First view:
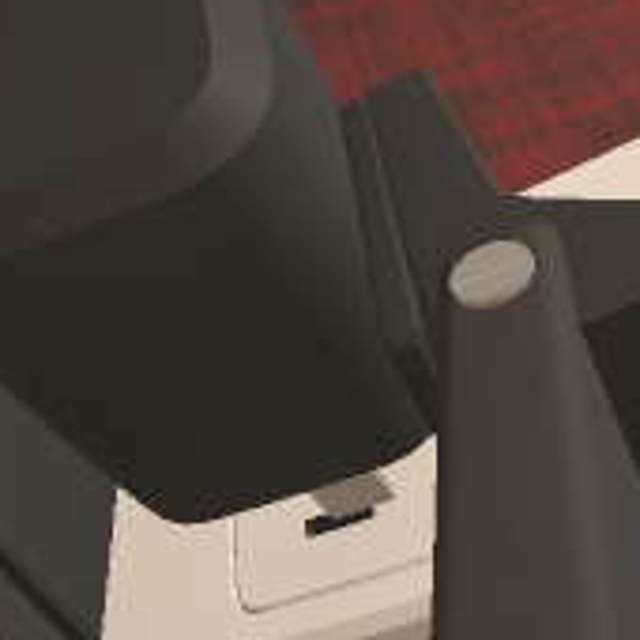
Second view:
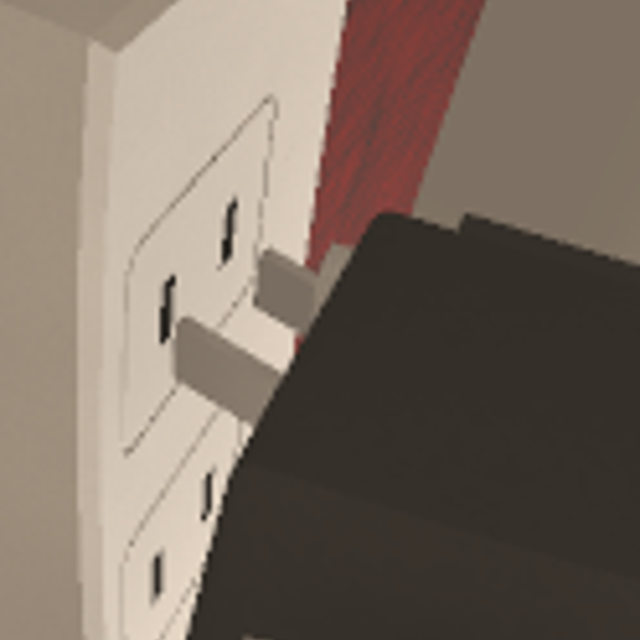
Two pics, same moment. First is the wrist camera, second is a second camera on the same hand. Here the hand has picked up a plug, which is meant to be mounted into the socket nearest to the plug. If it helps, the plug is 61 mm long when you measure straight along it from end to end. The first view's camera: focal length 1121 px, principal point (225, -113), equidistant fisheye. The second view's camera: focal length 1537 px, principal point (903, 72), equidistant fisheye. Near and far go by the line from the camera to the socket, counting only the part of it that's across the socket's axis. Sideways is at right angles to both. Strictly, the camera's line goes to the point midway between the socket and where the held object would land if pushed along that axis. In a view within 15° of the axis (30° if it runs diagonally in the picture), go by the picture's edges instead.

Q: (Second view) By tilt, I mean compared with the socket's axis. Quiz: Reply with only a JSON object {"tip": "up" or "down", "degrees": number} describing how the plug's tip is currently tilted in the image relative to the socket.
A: {"tip": "up", "degrees": 8}
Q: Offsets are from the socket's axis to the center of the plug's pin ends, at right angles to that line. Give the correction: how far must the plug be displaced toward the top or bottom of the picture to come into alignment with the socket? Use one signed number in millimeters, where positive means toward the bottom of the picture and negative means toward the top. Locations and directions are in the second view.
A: -3 mm
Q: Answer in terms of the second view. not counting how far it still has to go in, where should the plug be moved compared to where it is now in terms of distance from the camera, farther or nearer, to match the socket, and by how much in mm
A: nearer, 2 mm
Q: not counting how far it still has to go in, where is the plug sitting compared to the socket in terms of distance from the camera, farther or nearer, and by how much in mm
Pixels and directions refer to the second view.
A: farther, 2 mm
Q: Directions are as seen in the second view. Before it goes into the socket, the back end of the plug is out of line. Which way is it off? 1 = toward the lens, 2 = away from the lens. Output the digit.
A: 1
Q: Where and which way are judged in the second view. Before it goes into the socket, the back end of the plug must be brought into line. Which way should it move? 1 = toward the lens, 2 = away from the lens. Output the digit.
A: 2
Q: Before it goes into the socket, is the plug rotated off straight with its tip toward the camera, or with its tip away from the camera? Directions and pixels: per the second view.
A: It's rotated with its tip away from the camera.
